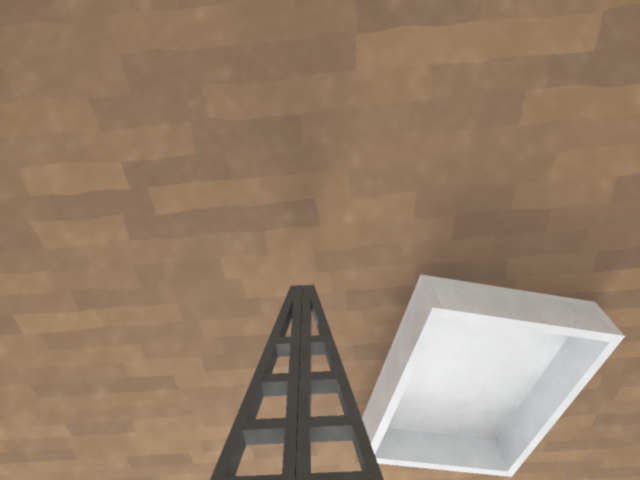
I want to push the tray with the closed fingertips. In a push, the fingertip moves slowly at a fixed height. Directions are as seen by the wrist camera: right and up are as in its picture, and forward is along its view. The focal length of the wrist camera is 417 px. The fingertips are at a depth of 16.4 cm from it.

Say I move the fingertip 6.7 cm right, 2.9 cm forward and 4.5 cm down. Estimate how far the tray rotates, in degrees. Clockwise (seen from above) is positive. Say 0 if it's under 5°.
0

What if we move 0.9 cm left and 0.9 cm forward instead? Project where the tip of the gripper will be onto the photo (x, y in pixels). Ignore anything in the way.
[281, 288]

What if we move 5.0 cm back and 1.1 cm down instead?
[295, 354]

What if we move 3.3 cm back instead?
[298, 303]

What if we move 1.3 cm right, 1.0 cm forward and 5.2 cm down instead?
[335, 411]
